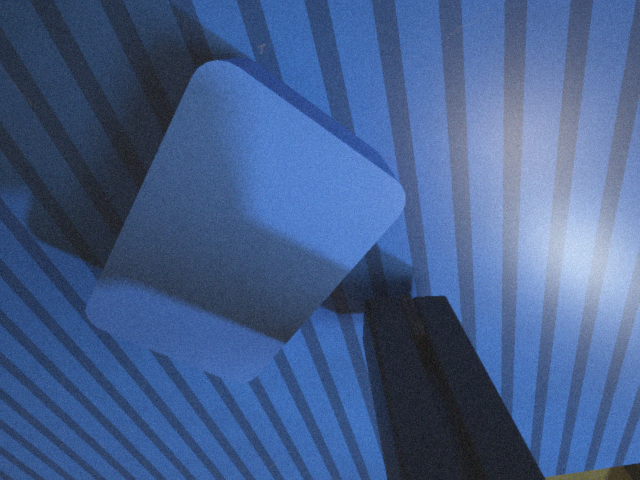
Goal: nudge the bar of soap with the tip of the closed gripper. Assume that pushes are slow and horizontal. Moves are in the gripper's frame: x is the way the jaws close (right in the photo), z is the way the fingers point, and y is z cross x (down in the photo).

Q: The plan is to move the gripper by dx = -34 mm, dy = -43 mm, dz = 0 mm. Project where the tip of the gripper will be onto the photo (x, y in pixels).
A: (296, 209)

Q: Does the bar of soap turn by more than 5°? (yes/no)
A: yes

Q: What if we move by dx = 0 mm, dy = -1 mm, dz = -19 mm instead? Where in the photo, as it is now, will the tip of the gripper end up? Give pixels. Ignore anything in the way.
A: (417, 358)
